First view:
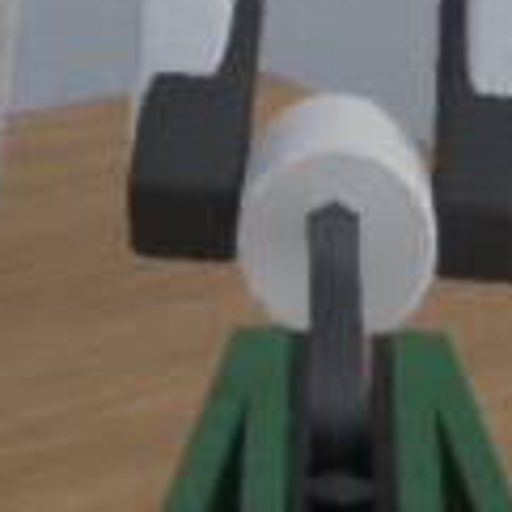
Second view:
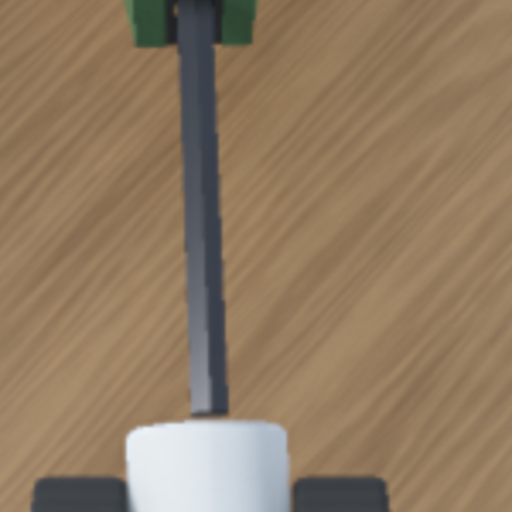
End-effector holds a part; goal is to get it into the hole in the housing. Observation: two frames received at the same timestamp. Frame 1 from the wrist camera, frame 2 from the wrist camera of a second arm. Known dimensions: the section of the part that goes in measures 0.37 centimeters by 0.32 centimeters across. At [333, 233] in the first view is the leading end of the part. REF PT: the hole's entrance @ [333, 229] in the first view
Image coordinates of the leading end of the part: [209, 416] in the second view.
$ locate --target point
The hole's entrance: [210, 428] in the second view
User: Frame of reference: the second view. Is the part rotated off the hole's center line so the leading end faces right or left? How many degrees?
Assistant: 0°

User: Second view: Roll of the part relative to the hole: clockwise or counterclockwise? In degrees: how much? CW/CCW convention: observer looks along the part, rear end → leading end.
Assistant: 0°

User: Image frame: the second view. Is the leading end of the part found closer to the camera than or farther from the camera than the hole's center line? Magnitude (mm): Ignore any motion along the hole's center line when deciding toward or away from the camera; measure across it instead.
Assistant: 0.0 mm
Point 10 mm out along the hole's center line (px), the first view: [334, 270]
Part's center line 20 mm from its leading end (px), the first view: [335, 321]
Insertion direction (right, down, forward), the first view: [0.03, -0.04, 1.00]
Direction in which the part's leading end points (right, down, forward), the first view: [0.03, -0.04, 1.00]
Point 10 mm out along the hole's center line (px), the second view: [205, 313]
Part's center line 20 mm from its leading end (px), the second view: [201, 191]
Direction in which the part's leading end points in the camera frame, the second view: [0.04, 0.97, -0.22]
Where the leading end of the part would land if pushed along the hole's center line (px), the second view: [210, 428]
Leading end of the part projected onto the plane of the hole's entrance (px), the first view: [333, 229]
